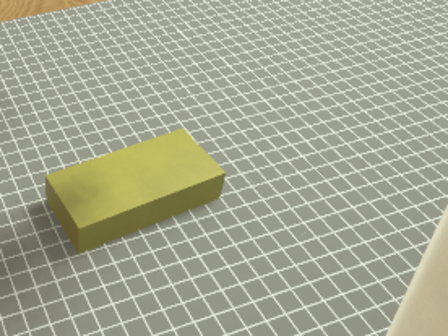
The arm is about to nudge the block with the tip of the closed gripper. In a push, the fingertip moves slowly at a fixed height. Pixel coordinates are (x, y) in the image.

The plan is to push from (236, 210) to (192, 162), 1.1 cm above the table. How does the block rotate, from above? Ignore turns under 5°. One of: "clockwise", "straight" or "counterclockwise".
counterclockwise
